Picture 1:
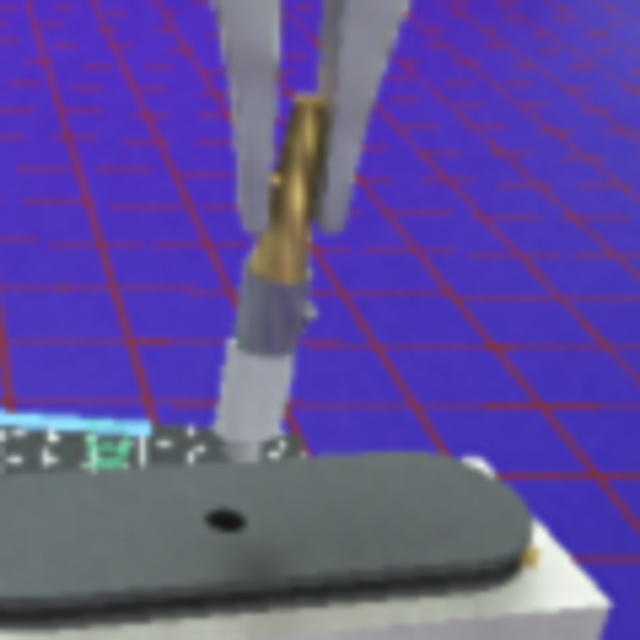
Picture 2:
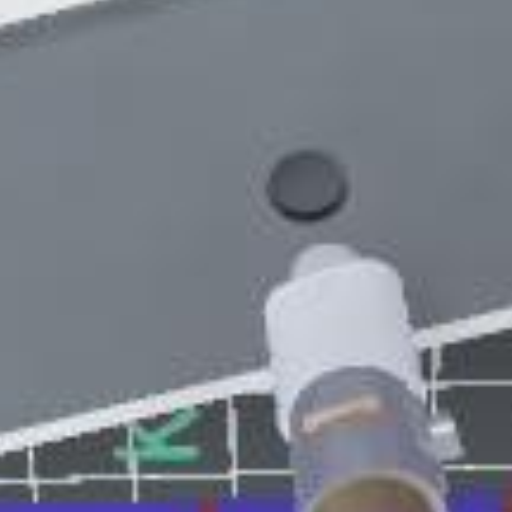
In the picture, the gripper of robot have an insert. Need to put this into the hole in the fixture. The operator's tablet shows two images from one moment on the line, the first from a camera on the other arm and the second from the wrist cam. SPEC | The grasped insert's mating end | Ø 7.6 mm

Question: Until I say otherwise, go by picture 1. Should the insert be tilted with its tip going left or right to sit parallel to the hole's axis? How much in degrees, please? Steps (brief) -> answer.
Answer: Tip at (242, 453)
50 mm back along its center line: (287, 221)
If it were straight, that would be at (277, 215)
The difference has a component of 10.3 px right
At about 5.58 px/mm, that's 10.3 / 5.58 = 1.8 mm
Its tail end leans asin(1.8 / 50) = 2° that way, so its tip points left
Answer: Right, 2°
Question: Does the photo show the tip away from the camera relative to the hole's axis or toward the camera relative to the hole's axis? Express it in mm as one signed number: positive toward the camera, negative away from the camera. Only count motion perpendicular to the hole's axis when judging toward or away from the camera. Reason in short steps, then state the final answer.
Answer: Picture 1: tip at (242, 453), hole at (226, 520)
Picture 2: tip at (328, 274), hole at (307, 187)
Let g be the gap along the axis, d the offset away from picture 1's camera, and s the offset to the right in picture 1
s ≈ 1.3 mm
In picture 1 it looks 13.8 mm out along the axis: 0.84 g + 0.54 d = 13.8
In picture 2 it looks 8.9 mm out along the axis: 0.45 g - 0.87 d + 0.22 s = 8.9
Solving: g = 17.1 mm, d = -1.1 mm
Answer: +1.1
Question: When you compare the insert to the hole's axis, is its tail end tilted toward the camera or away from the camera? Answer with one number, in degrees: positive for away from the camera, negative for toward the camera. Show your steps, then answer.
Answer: If it were straight, the insert would be seen about 60° from end-on
It's seen about 58° from end-on
Its tail end leans 60 - 58 = 2° toward the camera, so its tip points away from the camera
Answer: -2
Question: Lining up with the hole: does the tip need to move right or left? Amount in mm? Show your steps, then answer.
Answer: Tip at (242, 453), hole at (226, 520)
Gap along the axis ≈ 17.1 mm
Pushed straight in, it lands at (231, 524)
Its miss has a component of 6.3 px right
Scale that way ≈ 4.84 px/mm
Offset = 6.3 / 4.84 = 1.3 mm
Answer: Left, 1.3 mm
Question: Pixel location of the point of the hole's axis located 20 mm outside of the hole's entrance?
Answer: (238, 437)
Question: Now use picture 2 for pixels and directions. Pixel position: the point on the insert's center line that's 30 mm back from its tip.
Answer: (360, 451)
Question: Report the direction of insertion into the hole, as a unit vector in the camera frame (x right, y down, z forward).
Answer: [-0.06, -0.56, 0.83]
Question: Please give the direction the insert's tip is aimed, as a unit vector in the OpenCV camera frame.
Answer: [-0.09, -0.60, 0.80]
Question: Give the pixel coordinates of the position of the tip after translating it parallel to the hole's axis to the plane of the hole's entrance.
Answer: (318, 197)
